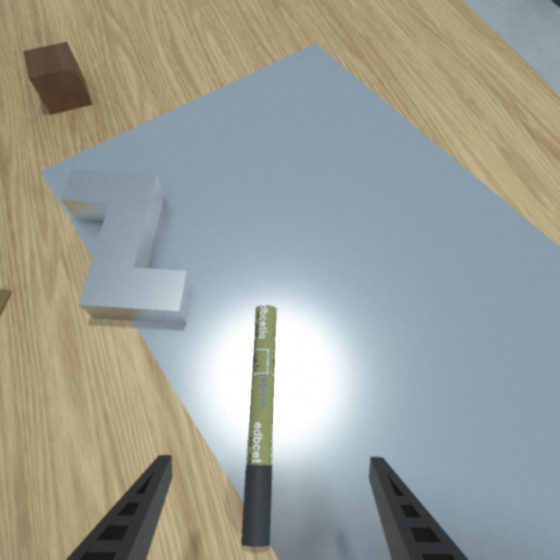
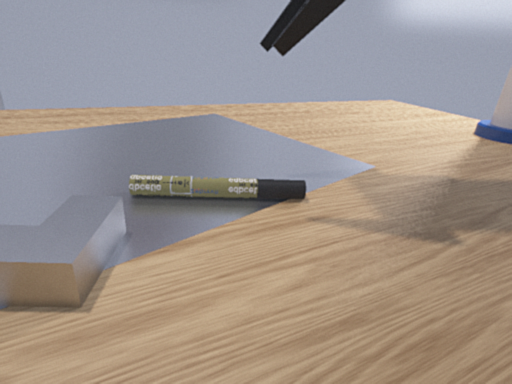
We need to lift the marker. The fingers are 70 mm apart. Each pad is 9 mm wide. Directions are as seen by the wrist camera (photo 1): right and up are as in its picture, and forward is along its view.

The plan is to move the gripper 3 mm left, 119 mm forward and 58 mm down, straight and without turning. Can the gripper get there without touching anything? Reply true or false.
false
